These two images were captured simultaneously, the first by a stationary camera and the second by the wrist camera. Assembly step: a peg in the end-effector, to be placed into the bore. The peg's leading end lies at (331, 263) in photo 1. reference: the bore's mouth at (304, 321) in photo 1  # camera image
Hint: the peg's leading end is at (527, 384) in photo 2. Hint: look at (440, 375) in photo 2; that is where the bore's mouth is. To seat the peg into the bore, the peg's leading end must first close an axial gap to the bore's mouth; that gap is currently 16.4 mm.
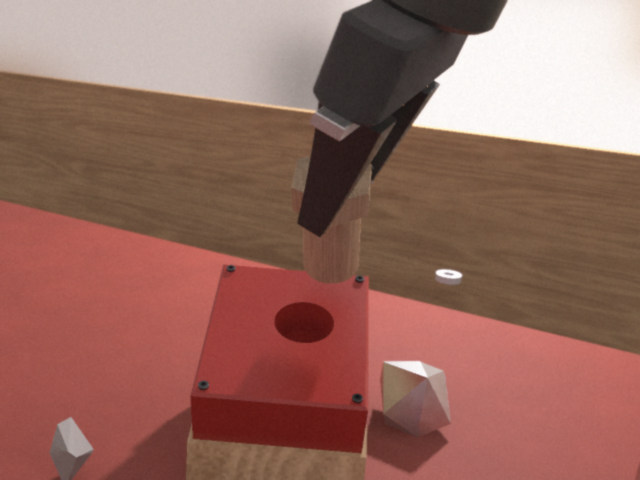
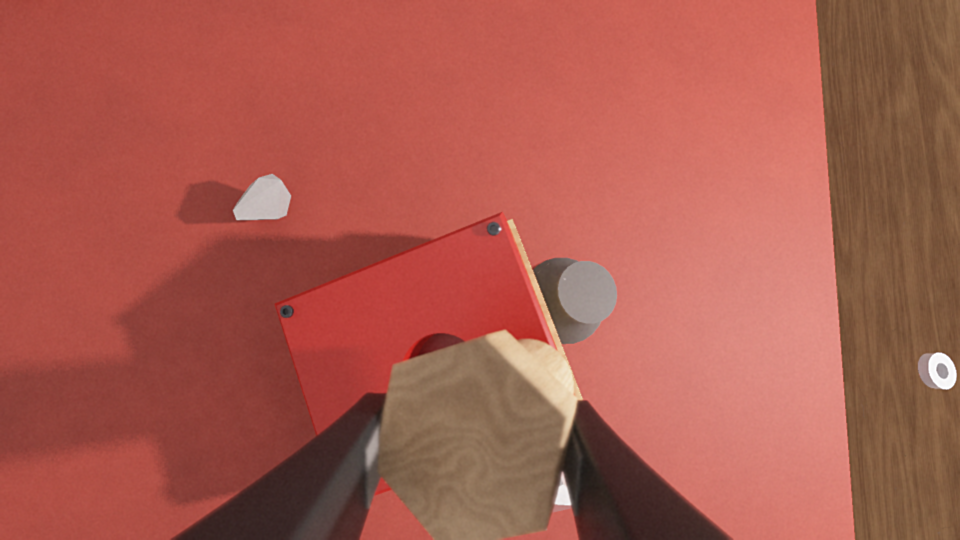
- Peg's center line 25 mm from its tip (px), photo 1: (331, 231)
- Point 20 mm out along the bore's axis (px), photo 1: (306, 293)
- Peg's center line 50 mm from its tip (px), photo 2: (484, 424)
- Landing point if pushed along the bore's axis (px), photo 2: (529, 376)
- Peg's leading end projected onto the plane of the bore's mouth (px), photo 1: (328, 285)
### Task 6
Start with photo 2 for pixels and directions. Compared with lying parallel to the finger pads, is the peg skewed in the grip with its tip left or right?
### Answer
Right
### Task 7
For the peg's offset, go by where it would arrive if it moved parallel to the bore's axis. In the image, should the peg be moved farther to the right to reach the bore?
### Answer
No
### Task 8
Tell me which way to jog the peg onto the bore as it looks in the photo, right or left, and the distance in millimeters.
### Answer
Left, 34.1 millimeters
